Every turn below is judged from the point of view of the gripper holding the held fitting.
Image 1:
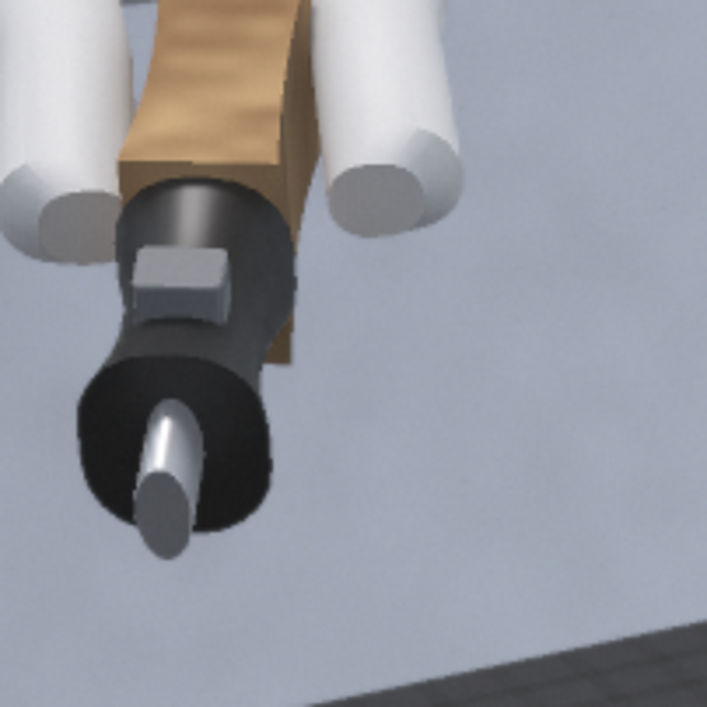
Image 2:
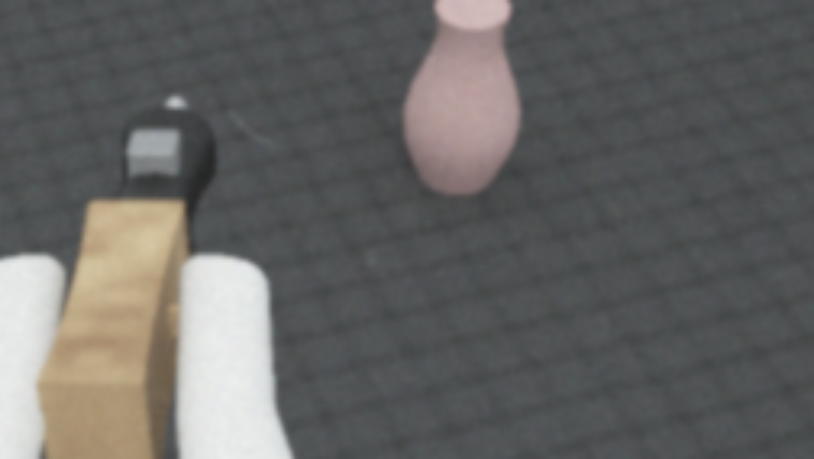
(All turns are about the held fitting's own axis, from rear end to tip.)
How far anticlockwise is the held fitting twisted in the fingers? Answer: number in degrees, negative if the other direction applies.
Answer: 5
